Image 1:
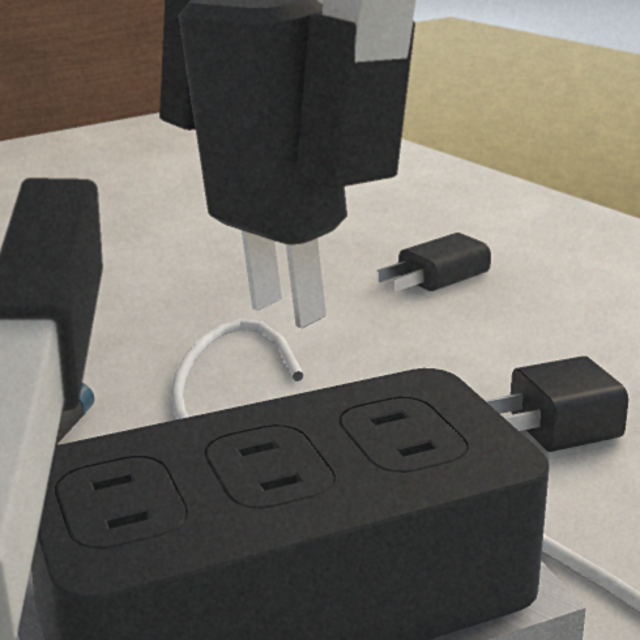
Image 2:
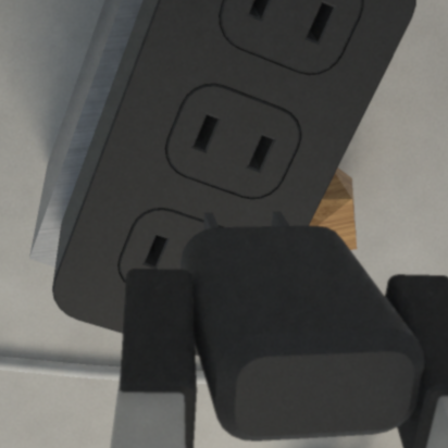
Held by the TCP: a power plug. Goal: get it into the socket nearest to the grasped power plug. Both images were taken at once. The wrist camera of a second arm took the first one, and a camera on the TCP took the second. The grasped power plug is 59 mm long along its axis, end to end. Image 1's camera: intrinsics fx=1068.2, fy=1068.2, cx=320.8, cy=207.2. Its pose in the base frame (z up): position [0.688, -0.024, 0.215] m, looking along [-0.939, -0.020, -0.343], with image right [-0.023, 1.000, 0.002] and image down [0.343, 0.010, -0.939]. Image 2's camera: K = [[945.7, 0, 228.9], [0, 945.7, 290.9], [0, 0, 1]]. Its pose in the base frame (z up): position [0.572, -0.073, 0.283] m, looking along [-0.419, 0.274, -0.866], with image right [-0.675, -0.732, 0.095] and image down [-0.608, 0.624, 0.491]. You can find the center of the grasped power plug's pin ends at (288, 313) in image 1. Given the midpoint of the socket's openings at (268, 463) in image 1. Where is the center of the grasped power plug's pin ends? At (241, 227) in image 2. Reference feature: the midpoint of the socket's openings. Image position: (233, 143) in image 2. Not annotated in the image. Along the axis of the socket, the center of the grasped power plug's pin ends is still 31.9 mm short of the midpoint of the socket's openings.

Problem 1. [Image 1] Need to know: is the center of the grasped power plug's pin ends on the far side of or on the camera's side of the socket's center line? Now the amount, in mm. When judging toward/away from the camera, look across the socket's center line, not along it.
Far side, 1.7 mm

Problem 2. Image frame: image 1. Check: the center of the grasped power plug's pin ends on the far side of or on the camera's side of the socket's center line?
Far side

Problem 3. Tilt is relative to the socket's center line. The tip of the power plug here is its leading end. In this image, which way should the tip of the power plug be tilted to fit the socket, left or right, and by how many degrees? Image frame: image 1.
Left, 6 degrees

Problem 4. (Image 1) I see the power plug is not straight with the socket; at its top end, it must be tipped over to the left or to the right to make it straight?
It must be tipped to the right.

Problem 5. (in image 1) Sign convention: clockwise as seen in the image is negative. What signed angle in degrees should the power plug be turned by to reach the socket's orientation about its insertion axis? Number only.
-20

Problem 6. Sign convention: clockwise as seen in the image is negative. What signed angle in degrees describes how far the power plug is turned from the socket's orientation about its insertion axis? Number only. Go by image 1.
20

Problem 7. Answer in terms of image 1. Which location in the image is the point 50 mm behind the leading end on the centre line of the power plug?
(256, 53)

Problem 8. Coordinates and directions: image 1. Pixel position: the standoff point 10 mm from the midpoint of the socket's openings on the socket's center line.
(267, 419)

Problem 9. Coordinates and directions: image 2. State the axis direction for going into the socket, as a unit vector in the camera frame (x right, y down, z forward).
[-0.09, -0.49, 0.87]

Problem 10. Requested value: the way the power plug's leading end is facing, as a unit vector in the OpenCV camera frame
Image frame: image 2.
[-0.17, -0.42, 0.89]

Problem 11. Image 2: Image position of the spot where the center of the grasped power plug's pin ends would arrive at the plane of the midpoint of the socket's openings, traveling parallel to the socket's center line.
(225, 162)

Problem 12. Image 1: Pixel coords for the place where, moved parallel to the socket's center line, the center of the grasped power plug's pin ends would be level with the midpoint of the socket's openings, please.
(290, 458)
